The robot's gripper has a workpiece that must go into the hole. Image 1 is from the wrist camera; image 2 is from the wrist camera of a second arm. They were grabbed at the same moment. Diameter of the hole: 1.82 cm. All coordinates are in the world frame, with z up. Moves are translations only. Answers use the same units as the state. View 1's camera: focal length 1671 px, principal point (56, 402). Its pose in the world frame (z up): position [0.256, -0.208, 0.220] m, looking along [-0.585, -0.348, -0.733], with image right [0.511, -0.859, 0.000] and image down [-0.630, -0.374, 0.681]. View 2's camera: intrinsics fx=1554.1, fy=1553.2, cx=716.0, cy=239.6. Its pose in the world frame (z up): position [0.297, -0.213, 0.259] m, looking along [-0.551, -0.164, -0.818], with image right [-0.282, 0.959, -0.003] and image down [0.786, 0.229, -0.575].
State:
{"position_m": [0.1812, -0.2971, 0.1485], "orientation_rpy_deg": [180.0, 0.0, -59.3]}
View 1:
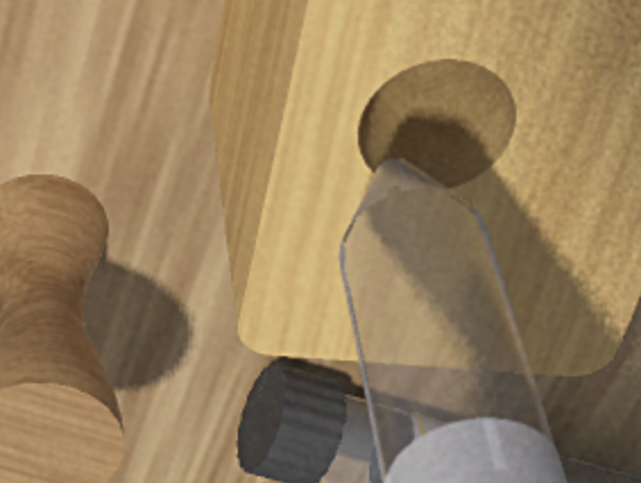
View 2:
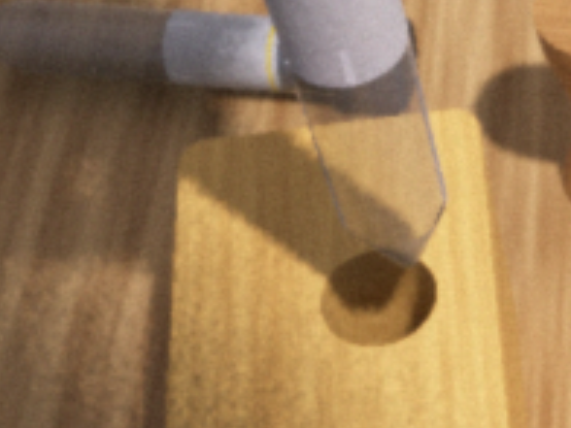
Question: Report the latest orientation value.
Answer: [180.0, 0.0, -59.3]
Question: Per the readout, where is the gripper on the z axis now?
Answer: 0.1485
